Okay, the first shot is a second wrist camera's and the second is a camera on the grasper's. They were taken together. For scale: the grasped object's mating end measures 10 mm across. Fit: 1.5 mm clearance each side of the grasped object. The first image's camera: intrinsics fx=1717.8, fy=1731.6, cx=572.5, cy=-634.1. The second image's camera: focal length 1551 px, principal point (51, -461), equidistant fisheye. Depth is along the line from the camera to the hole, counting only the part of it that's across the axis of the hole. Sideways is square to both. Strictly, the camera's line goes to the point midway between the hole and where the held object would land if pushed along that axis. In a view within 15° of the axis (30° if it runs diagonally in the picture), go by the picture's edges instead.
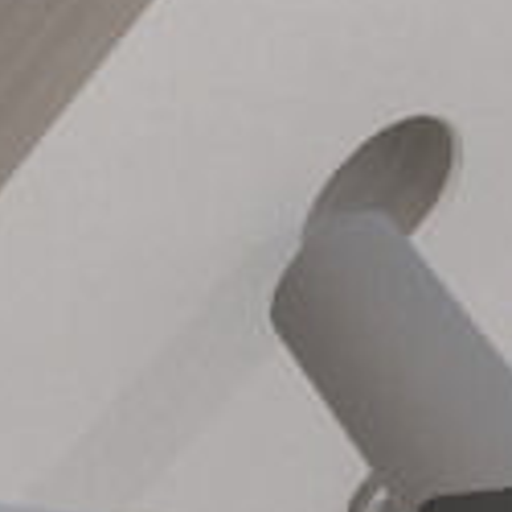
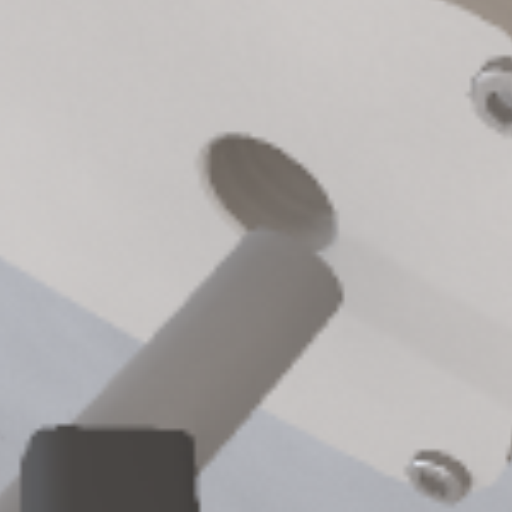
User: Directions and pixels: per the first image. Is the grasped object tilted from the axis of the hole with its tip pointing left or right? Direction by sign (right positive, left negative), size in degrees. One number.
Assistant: 0

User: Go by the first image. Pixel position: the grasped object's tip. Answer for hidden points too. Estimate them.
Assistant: (335, 275)

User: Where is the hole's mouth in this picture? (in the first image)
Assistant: (383, 201)

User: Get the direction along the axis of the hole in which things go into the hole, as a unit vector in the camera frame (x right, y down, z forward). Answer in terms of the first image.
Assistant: [-0.64, -0.34, 0.69]

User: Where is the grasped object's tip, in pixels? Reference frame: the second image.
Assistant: (291, 273)

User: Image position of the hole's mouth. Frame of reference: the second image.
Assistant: (266, 199)

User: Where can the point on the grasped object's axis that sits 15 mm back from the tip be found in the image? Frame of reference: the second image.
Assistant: (181, 398)

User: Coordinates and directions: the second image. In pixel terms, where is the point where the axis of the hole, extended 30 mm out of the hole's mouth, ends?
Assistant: (29, 445)

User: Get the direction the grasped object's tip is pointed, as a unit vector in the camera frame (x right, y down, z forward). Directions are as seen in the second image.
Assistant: [0.64, -0.38, 0.67]

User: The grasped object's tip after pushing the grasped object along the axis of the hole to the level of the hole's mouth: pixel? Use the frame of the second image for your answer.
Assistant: (310, 250)

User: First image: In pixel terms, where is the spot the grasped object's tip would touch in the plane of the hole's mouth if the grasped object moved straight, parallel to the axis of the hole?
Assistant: (312, 245)

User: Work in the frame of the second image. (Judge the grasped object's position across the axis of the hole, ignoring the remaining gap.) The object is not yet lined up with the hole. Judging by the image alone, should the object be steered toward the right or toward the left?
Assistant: Toward the left

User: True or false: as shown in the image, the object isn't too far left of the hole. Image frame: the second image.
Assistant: True
